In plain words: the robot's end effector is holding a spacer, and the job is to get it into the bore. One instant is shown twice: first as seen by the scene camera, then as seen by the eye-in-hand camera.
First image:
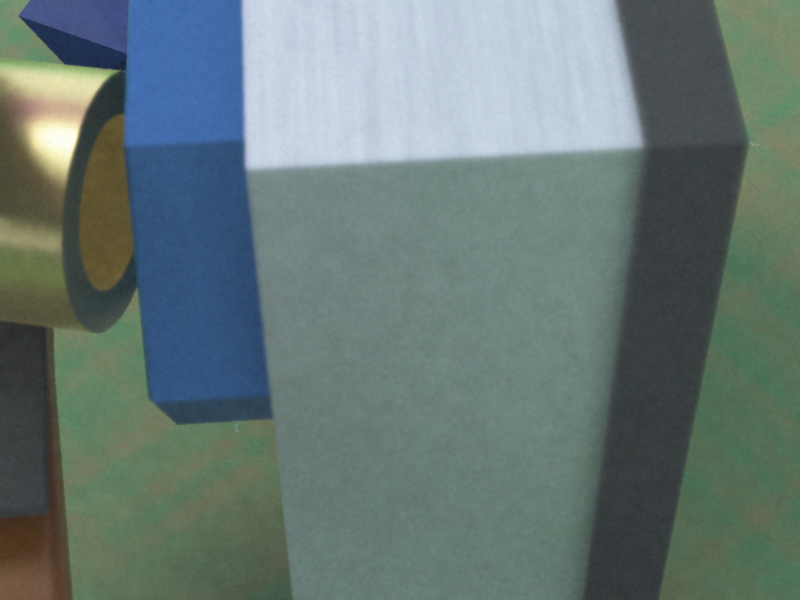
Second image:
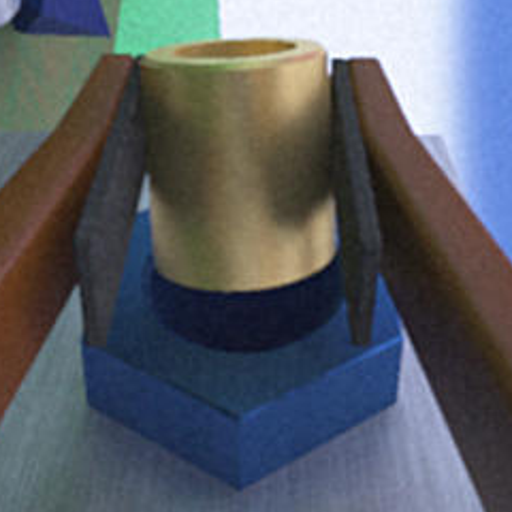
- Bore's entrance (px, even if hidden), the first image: (152, 203)
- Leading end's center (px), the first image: (113, 202)
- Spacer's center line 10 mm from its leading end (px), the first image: (25, 192)
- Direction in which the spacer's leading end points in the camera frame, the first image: [0.97, 0.12, -0.20]
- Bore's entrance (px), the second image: (245, 271)
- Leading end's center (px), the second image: (245, 247)
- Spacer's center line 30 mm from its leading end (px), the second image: (235, 54)
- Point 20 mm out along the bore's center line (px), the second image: (246, 161)
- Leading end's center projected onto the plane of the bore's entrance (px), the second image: (245, 269)
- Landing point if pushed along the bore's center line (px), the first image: (152, 200)
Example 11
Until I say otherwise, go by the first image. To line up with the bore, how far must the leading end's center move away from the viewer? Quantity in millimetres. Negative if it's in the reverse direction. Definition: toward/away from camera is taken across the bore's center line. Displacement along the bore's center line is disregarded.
0
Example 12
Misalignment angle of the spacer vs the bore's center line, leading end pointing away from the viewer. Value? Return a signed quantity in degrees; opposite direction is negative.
-14
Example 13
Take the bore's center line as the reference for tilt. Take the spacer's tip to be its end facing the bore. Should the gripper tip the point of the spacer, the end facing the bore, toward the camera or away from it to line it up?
Away from it
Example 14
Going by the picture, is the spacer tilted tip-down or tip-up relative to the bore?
tip-down
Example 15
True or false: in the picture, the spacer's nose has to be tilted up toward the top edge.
True
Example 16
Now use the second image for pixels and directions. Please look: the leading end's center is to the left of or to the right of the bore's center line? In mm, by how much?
0 mm
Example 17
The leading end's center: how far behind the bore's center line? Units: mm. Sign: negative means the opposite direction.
0
